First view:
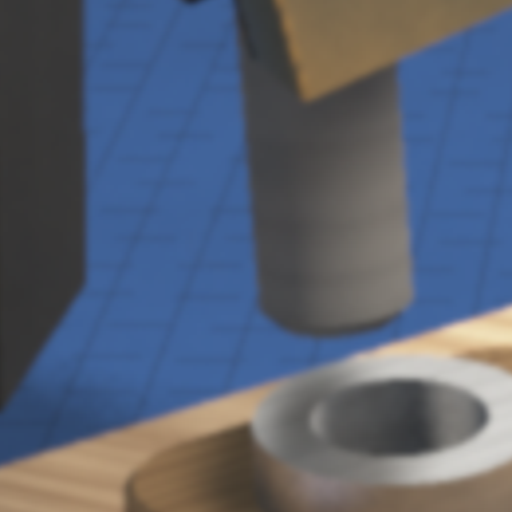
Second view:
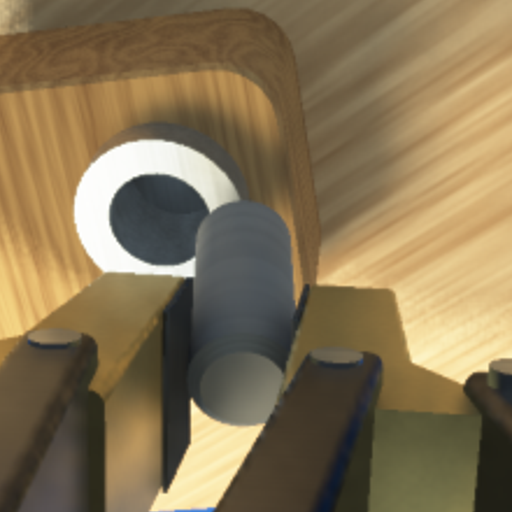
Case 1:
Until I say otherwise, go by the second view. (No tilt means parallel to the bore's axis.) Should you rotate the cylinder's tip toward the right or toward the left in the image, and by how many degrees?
Toward the right, 6°

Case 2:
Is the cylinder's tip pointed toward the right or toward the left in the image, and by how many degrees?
Toward the left, 6°

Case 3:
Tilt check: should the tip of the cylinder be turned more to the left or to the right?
right

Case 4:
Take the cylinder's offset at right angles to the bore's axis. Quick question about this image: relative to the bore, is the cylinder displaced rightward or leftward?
It's displaced rightward.

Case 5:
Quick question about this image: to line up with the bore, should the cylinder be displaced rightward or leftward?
It should be displaced leftward.

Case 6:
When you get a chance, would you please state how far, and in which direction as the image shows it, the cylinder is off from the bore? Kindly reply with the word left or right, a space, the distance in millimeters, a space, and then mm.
right 11 mm
